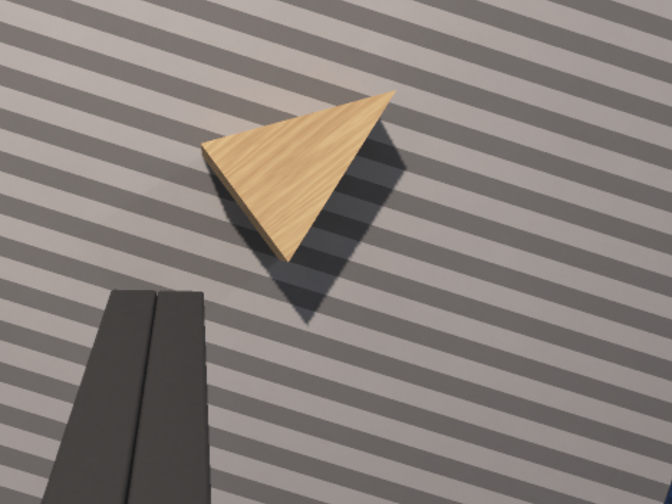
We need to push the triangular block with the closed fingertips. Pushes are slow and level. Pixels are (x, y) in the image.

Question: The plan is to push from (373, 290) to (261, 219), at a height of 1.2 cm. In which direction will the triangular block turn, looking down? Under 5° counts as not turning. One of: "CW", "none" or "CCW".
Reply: CW

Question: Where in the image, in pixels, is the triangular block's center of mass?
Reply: (289, 170)

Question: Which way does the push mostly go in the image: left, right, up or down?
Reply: left
